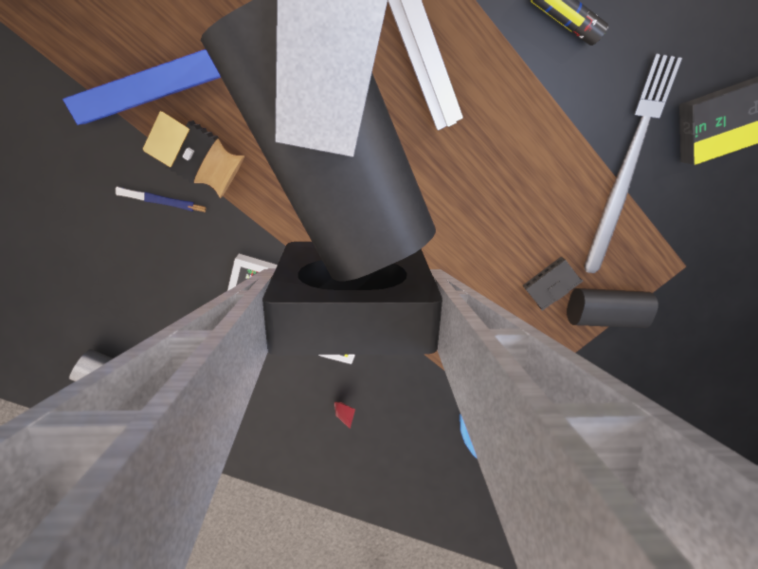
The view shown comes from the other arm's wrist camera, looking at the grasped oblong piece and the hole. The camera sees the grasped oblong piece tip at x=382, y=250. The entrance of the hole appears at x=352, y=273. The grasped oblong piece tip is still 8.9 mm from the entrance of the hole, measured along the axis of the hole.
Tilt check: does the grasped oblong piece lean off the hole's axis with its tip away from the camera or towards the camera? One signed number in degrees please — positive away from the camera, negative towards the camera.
1

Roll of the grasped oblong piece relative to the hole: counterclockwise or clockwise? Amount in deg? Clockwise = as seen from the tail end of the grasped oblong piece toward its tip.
Counterclockwise, 1 deg

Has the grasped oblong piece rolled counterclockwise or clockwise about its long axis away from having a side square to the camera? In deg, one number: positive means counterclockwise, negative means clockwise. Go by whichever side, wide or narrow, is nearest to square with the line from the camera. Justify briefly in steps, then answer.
Across its tip, its midline runs from x=331, y=273 to x=434, y=227
Square to the camera, that would run from x=331, y=275 to x=433, y=226
So it's rolled about 5° clockwise
Answer: -5

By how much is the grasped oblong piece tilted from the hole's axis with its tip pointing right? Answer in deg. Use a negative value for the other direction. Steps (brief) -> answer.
Tip at x=382, y=250
50 mm back along its center line: x=295, y=69
If it were straight, that would be at x=388, y=48
The difference has a component of 93.4 px left
At about 4.3 px/mm, that's 93.4 / 4.3 = 21.7 mm
Its tail end leans asin(21.7 / 50) = 26° that way, so its tip points right
Answer: 26

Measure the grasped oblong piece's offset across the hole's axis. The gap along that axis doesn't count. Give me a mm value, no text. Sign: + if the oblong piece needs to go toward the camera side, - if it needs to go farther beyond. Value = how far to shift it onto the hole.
-4.7

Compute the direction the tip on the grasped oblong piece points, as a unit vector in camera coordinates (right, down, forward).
[0.41, 0.82, 0.41]

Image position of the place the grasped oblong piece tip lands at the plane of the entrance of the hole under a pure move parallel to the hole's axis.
x=381, y=279

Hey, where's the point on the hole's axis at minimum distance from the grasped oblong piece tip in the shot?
x=352, y=244
